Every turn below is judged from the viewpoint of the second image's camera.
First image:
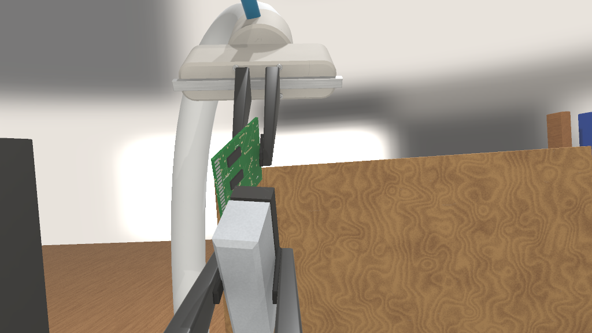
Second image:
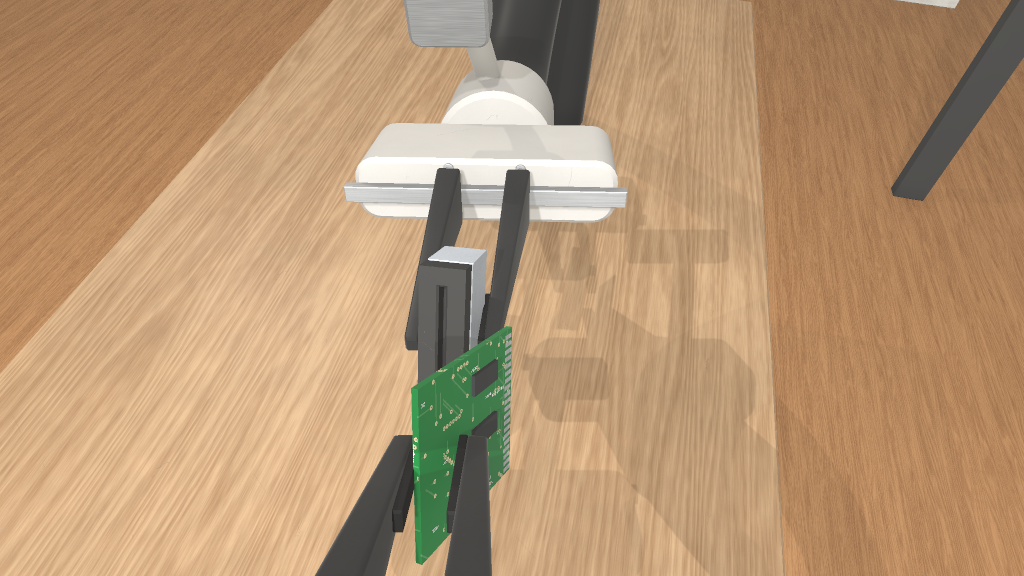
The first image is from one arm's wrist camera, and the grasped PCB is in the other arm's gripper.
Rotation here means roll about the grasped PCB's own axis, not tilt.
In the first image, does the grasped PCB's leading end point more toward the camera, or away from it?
Toward
